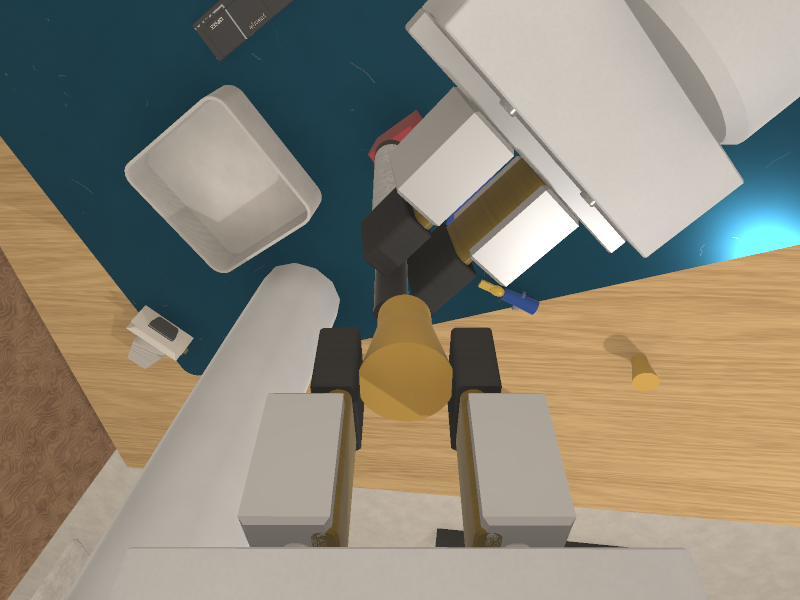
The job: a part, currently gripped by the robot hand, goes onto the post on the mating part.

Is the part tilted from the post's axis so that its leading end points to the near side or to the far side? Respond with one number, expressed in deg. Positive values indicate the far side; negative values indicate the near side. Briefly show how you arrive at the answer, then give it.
Leading end at [404, 317]
20 mm back along its center line: [405, 359]
If it were straight, that would be at [405, 372]
The difference has a component of 11.5 px to the near side
At about 2.76 px/mm, that's 11.5 / 2.76 = 4.2 mm
Its tail end leans asin(4.2 / 20) = 12° that way, so its leading end points to the far side
Answer: 12
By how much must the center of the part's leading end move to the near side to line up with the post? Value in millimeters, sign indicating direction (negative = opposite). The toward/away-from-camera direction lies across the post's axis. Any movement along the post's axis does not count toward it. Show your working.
Leading end at [404, 317], post at [391, 313]
Gap along the axis ≈ 1.6 mm
Pushed straight on, it lands at [404, 313]
Its miss has a component of 0.4 px to the far side
Scale that way ≈ 2.66 px/mm
Offset = 0.4 / 2.66 = 0.2 mm
Answer: 0.2
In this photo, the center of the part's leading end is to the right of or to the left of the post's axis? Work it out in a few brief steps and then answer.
Leading end at [404, 317], post at [391, 313]
Gap along the axis ≈ 1.6 mm
Pushed straight on, it lands at [404, 313]
Its miss has a component of 13.0 px right
Scale that way ≈ 3.59 px/mm
Offset = 13.0 / 3.59 = 3.6 mm
Answer: right
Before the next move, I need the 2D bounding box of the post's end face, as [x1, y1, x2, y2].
[373, 300, 409, 326]
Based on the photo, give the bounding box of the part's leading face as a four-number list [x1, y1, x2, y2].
[377, 294, 430, 339]
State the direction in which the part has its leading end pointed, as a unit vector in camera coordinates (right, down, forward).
[0.00, -0.48, 0.88]
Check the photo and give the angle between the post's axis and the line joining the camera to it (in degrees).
42
